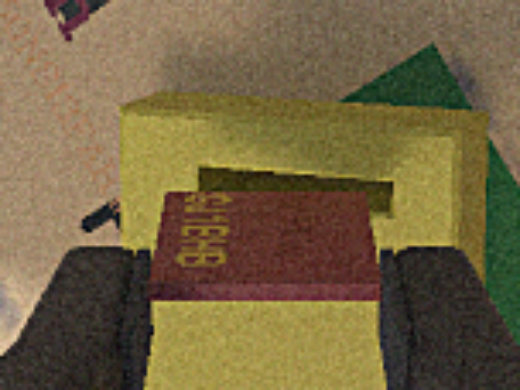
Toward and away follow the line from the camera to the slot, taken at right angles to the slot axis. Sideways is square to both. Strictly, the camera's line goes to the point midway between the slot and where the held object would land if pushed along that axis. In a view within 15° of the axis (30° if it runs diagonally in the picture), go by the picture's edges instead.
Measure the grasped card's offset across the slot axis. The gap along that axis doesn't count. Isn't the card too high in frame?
Yes

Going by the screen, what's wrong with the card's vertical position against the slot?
It's high

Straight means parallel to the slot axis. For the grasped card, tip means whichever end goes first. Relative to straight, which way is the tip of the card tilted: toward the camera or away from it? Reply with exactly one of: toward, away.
away

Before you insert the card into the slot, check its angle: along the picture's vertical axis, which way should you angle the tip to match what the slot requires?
Down

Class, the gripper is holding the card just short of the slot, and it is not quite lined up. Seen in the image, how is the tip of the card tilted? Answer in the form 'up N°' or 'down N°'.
up 15°

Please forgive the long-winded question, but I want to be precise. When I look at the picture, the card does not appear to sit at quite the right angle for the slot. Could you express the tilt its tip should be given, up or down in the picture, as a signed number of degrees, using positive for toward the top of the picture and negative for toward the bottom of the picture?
-15°
